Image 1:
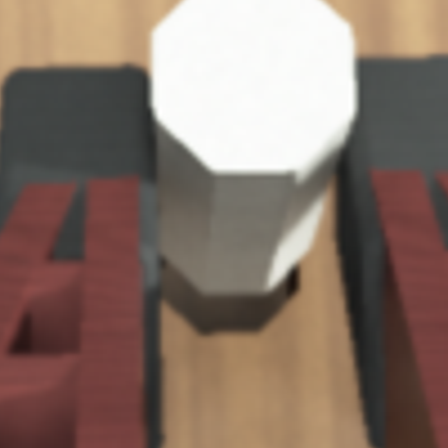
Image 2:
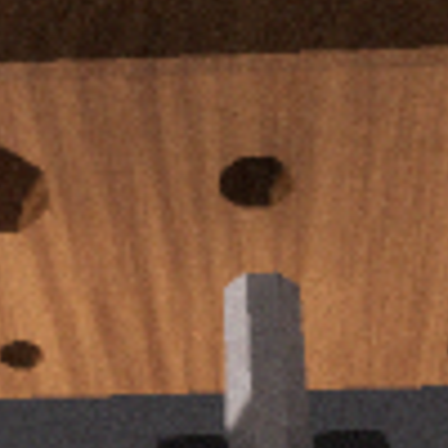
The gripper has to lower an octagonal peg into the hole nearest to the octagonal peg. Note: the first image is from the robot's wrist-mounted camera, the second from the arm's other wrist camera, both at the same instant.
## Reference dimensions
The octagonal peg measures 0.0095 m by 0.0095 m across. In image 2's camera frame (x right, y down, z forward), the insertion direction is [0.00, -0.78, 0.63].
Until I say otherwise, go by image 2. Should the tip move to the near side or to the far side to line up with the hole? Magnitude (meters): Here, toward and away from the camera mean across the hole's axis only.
0.000 m

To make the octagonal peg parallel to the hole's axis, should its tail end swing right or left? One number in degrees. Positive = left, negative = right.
-0.1

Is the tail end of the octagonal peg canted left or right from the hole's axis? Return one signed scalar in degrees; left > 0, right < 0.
0.1

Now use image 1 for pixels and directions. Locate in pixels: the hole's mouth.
(226, 261)

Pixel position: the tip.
(232, 217)

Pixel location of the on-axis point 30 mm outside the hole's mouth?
(235, 193)

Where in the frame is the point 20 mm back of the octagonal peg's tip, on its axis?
(240, 164)

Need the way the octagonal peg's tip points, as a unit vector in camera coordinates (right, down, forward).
[0.04, 0.28, 0.96]

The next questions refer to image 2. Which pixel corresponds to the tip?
(261, 297)

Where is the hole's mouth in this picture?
(256, 182)

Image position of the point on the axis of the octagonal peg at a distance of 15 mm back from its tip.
(266, 394)

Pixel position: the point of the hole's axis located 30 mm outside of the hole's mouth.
(265, 361)

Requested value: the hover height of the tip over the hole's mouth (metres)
0.020 m

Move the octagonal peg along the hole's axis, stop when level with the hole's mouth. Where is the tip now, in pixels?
(256, 183)

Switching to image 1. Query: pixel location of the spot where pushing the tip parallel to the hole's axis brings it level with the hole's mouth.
(226, 260)
